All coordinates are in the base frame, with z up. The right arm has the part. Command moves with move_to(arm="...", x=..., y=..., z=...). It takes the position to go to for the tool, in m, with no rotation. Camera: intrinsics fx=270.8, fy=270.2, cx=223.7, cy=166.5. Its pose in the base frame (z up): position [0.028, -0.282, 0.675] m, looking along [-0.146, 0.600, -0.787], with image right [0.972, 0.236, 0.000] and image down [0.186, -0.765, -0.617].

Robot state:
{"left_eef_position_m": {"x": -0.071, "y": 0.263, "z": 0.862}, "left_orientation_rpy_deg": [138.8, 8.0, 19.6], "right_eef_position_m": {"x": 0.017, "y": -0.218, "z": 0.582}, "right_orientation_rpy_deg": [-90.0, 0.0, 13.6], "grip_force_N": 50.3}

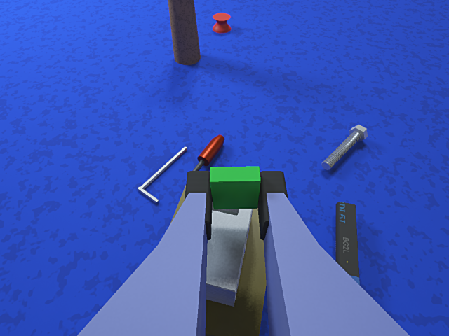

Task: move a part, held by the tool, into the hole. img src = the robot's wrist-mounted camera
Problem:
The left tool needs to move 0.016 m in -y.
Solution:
move_to(arm="left", x=-0.071, y=0.247, z=0.862)
